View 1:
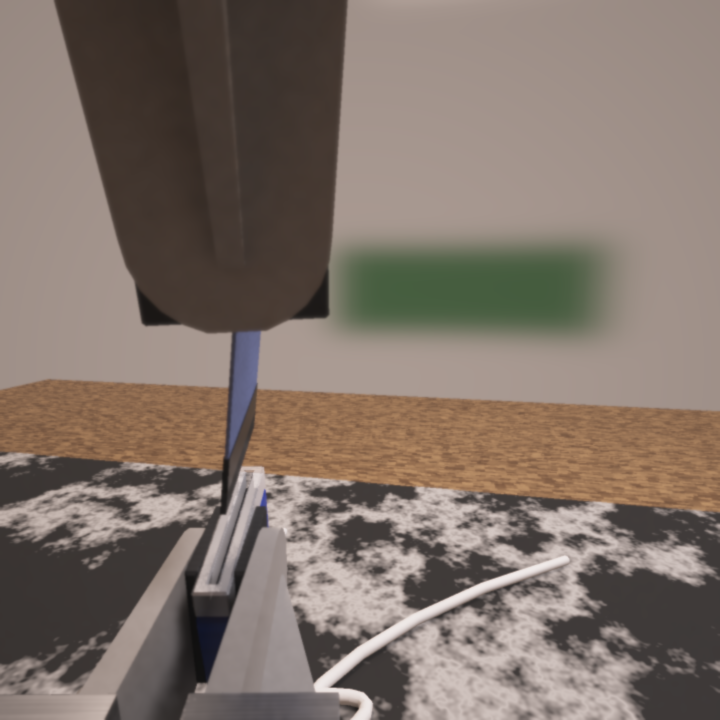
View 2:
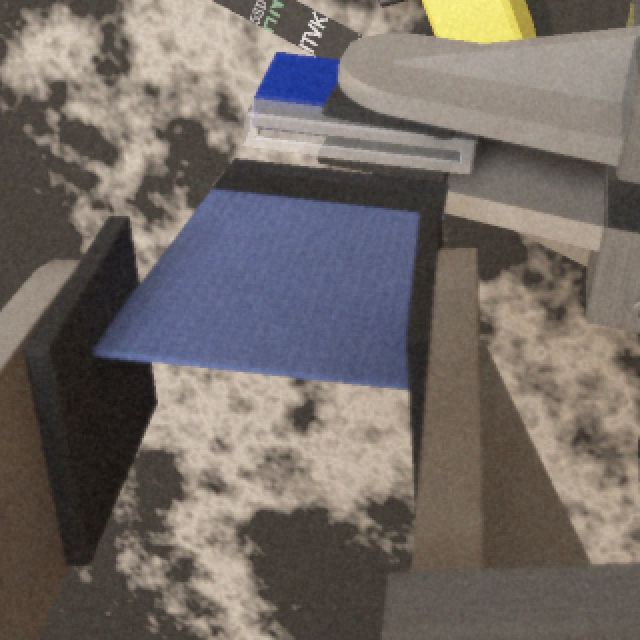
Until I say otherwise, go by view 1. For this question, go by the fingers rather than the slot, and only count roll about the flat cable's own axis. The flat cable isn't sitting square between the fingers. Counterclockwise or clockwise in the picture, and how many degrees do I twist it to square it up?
Counterclockwise, 8°
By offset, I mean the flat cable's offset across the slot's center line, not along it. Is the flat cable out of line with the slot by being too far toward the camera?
No
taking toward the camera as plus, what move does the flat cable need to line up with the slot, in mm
+1 mm
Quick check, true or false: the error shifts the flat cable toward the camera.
False
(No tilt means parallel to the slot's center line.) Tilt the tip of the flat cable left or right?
Right
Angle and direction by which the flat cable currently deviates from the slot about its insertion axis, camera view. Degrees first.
2° counterclockwise
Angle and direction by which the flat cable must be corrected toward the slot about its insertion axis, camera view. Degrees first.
2° clockwise
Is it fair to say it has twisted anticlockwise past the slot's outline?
Yes
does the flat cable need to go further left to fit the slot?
yes
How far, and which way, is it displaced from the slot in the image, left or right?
2 mm right
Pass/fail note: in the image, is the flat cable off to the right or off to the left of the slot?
Off to the right
